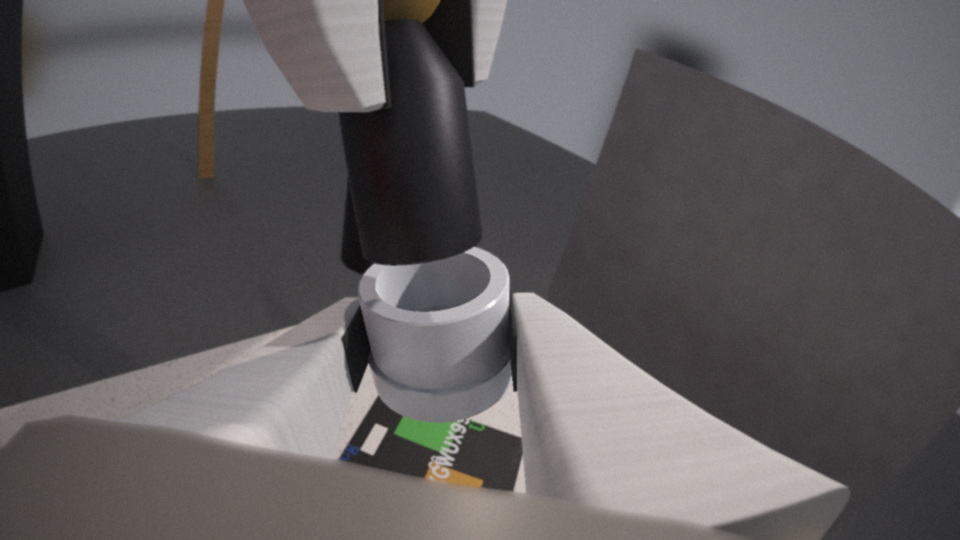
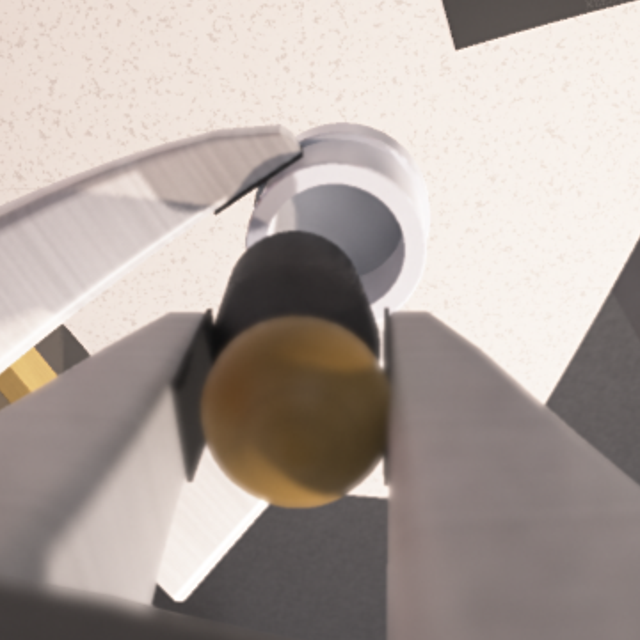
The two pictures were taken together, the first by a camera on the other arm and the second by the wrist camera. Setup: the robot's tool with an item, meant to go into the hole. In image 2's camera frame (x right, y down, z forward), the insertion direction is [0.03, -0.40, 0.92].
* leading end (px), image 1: (422, 245)
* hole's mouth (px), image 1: (432, 277)
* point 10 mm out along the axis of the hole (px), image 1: (428, 235)
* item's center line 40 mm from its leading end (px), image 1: (393, 33)
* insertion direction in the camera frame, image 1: [0.03, 0.85, 0.52]
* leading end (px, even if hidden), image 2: (294, 296)
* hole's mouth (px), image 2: (335, 250)
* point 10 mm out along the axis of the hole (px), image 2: (331, 271)
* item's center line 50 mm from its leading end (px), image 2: (297, 412)
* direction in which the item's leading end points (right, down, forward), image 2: [-0.10, -0.23, 0.97]
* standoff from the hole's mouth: 11.6 mm
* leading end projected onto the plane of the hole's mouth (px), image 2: (301, 270)
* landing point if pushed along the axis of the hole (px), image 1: (428, 296)
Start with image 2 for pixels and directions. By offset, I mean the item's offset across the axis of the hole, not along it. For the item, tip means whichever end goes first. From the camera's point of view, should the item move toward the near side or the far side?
Toward the near side.
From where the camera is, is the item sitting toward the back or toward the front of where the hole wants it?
back
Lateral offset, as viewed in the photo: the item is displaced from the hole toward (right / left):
Left
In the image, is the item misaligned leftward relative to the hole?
Yes
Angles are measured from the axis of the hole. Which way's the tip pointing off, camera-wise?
Away from the camera.
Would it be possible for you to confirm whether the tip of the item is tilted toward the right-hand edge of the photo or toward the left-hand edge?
It is tilted toward the left-hand edge.
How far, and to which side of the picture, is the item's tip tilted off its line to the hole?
5° to the left
